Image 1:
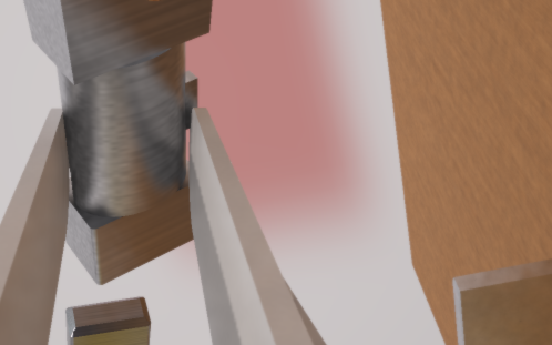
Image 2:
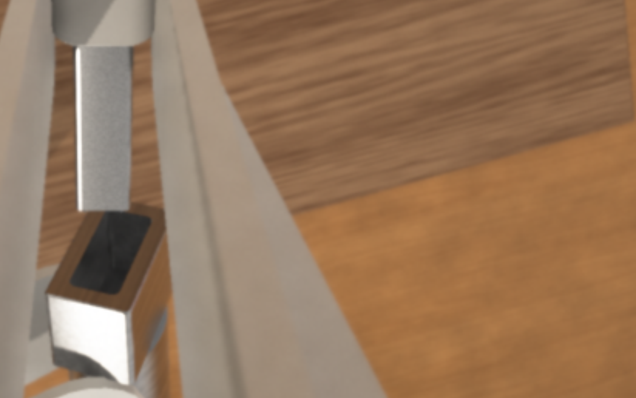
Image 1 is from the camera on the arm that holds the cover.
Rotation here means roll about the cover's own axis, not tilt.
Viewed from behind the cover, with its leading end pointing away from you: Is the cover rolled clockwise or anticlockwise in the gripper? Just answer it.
anticlockwise

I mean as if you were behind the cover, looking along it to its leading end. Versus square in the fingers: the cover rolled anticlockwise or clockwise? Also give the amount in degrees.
31° anticlockwise

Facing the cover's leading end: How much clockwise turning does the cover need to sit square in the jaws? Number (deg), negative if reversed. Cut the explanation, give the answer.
-31
